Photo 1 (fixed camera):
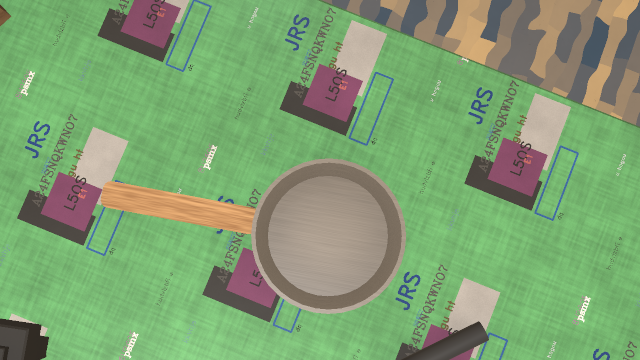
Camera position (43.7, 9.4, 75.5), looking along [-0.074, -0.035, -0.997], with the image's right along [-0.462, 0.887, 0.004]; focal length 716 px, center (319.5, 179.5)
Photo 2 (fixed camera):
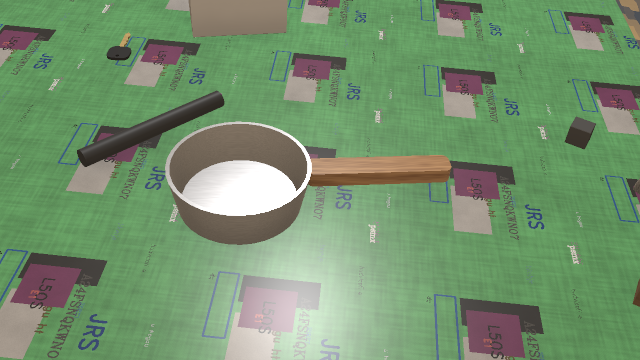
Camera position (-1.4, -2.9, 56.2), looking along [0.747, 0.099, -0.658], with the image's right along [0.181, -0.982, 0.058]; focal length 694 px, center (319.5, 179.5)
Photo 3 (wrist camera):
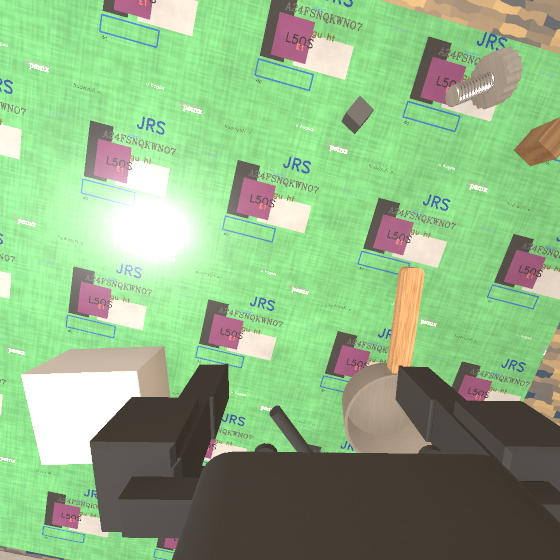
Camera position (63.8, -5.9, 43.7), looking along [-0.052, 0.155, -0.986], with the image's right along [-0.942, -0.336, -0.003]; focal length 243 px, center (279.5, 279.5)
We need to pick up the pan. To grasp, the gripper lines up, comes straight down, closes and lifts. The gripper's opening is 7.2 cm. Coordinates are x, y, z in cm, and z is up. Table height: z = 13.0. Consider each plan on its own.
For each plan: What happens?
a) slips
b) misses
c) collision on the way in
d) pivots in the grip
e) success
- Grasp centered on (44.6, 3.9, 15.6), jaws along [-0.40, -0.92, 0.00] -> d
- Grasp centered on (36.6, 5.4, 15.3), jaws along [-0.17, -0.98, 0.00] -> c
